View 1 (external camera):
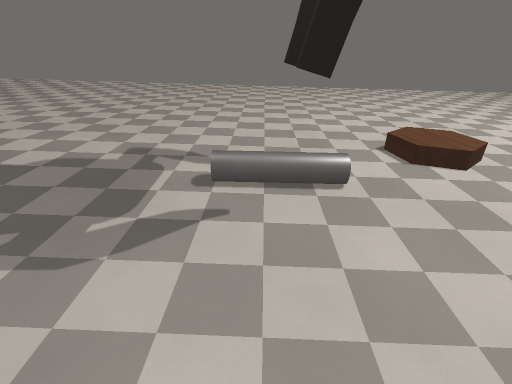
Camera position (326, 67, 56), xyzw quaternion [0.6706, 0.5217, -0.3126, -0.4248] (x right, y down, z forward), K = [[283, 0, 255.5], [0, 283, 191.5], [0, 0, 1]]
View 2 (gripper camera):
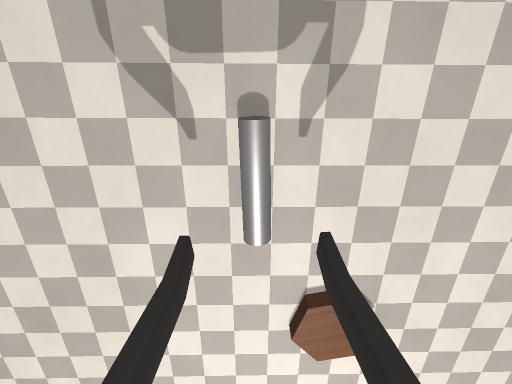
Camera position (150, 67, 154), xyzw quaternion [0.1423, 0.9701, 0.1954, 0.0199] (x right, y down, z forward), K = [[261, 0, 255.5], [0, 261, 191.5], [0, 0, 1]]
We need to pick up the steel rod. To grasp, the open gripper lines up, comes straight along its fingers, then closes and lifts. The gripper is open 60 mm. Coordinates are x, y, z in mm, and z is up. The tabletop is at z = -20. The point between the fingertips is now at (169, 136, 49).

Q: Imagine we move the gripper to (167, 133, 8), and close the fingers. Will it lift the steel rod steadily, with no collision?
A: No
